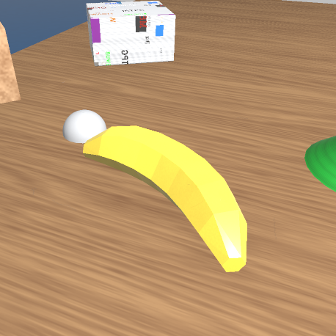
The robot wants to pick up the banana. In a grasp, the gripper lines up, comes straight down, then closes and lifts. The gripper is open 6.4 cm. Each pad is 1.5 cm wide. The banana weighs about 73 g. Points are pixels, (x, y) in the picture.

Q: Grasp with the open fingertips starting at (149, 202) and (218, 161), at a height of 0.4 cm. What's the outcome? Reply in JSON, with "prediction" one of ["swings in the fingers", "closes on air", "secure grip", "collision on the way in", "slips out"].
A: {"prediction": "secure grip"}
